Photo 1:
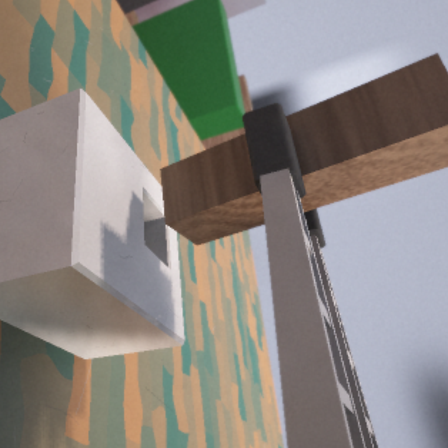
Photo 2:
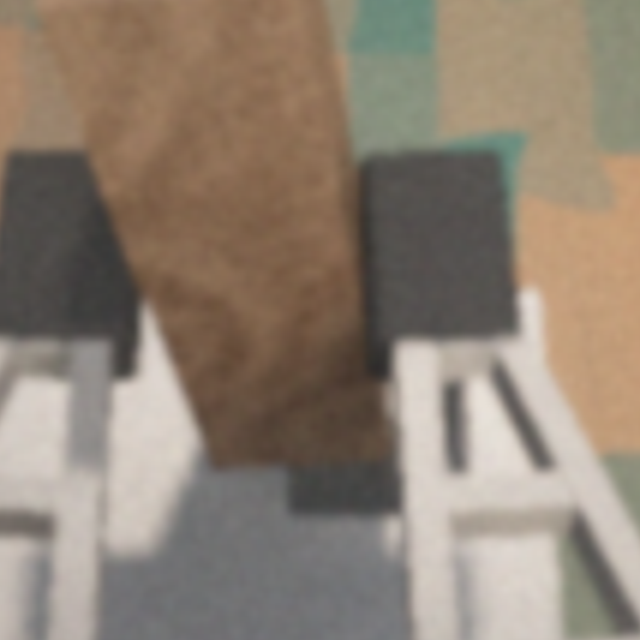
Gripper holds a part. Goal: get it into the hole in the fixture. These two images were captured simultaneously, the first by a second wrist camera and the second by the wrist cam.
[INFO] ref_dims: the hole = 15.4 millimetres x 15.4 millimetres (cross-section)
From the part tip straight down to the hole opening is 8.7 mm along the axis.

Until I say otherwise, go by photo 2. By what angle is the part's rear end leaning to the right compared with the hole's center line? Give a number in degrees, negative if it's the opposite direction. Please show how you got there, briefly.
Tip at [300, 390]
30 mm back along its center line: [244, 187]
If it were straight, that would be at [309, 189]
The difference has a component of 65.5 px to the left
At about 14.27 px/mm, that's 65.5 / 14.27 = 4.6 mm
Its rear end leans asin(4.6 / 30) = 9° that way, so its tip points to the right
Final answer: -9
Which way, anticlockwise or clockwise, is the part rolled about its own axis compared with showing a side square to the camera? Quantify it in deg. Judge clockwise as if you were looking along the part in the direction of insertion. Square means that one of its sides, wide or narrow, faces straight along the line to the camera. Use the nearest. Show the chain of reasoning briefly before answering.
Across its tip, its midline runs from [213, 396] to [388, 382]
Square to the camera, that would run from [215, 411] to [385, 366]
So it's rolled about 12° clockwise
Final answer: 12° clockwise
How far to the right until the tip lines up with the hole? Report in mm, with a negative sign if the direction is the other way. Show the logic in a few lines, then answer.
Tip at [300, 390], hole at [377, 438]
Gap along the axis ≈ 8.7 mm
Pushed straight in, it lands at [298, 435]
Its miss has a component of 79.0 px to the left
Scale that way ≈ 11.45 px/mm
Offset = 79.0 / 11.45 = 6.9 mm
Final answer: 6.9
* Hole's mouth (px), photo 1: [157, 228]
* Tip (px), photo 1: [178, 207]
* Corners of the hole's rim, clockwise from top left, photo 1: [143, 188], [167, 216], [170, 267], [145, 243]
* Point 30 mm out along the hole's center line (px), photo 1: [275, 199]
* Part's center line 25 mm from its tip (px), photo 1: [280, 170]
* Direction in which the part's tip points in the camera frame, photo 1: [-0.80, 0.33, 0.50]
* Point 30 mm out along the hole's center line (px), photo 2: [400, 258]
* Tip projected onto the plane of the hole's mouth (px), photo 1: [145, 216]
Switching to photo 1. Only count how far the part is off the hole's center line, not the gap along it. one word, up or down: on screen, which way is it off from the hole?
up
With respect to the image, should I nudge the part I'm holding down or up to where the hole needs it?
down
